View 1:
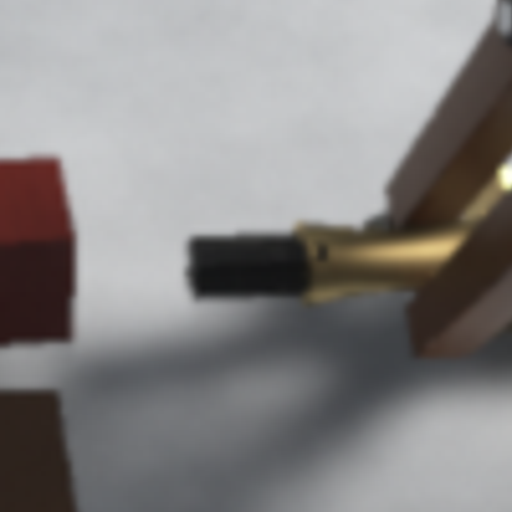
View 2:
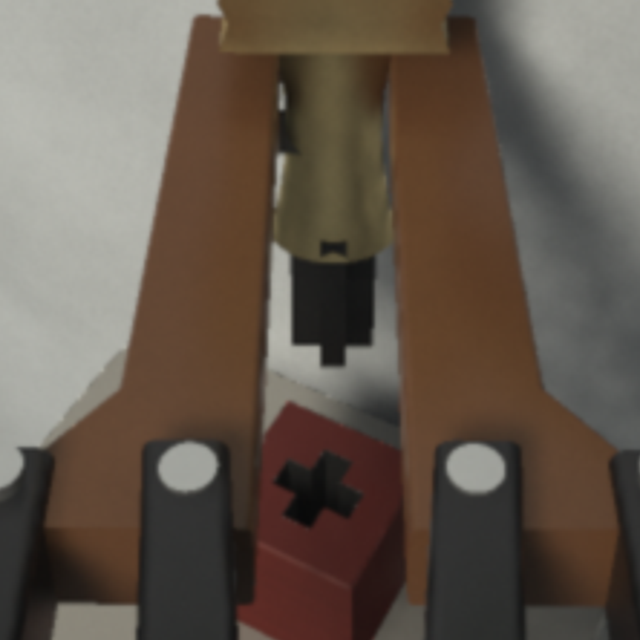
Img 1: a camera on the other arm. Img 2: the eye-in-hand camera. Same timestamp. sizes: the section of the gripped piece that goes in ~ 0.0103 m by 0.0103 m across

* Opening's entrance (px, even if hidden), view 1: [67, 248]
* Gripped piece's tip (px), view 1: [191, 268]
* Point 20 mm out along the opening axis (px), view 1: [190, 239]
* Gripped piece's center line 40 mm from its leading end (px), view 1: [426, 258]
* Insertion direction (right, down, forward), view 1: [-1.00, 0.07, -0.03]
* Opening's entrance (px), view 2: [317, 488]
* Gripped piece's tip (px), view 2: [332, 337]
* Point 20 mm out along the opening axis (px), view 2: [315, 391]
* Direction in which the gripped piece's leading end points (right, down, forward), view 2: [-0.01, 0.82, 0.57]
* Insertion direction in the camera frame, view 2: [0.00, 0.79, 0.61]
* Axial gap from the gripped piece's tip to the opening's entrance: 21.0 mm
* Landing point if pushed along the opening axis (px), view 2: [334, 439]
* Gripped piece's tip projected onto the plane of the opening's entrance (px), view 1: [65, 277]

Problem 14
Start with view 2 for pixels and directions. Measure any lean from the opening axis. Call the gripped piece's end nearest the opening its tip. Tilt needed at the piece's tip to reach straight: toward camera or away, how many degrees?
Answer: Away, 3°

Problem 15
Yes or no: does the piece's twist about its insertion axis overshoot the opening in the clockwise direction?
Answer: No

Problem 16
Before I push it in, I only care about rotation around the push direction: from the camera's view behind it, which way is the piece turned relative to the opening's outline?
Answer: Counterclockwise

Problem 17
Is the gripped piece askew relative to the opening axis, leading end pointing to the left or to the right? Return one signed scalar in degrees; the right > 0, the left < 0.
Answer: -1

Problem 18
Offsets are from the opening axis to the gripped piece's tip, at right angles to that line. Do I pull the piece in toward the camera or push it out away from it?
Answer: Pull it in toward the camera, 7.5 mm.

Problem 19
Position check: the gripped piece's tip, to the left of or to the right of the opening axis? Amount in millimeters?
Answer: Right, 2.3 mm

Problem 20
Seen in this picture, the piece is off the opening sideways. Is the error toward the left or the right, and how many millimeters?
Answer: Toward the right, 2.3 mm

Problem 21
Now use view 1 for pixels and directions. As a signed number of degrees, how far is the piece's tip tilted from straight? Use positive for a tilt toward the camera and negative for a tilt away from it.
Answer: +2°

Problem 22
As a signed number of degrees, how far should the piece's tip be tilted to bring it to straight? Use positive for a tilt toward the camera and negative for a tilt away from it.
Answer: -2°
